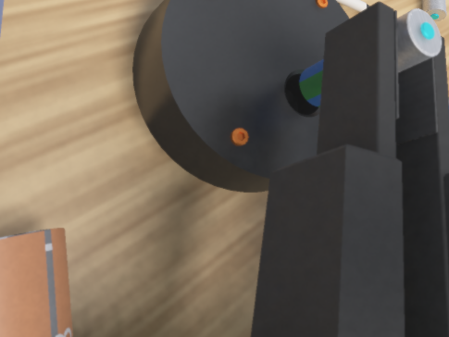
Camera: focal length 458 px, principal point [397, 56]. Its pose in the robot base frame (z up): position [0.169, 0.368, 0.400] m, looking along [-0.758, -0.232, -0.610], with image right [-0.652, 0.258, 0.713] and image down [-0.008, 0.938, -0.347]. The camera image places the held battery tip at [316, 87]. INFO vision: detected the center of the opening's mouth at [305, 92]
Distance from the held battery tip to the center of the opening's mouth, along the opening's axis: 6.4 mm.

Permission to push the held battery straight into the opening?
Yes. It's lined up and straight, so guide it straight in.
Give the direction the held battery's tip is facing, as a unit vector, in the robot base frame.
[0.00, 0.00, -1.00]
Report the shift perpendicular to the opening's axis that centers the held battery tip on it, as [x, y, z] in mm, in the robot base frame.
[-0.2, 0.1, 0.0]
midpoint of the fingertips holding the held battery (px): [385, 36]
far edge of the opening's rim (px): [320, 85]
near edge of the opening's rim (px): [290, 100]
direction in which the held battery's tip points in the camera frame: [-0.71, 0.35, 0.61]
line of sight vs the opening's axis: 40°
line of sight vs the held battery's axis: 42°
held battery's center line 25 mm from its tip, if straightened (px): [365, 62]
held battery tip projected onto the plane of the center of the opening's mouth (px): [305, 92]
